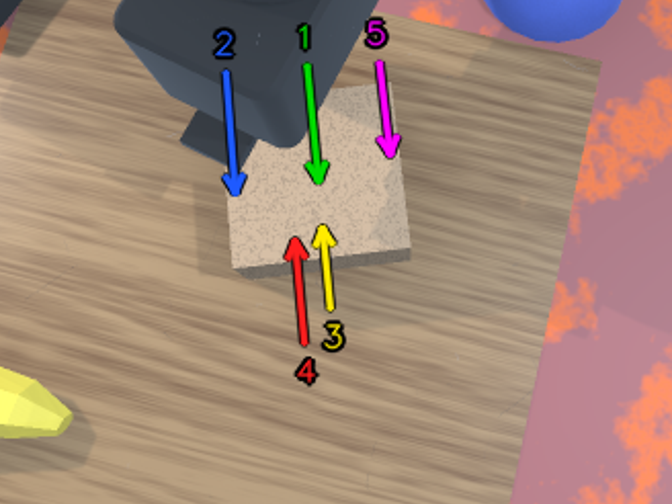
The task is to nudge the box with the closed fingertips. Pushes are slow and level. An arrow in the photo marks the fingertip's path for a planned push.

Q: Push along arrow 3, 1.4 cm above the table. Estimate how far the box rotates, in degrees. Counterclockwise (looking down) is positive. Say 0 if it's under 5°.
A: 0
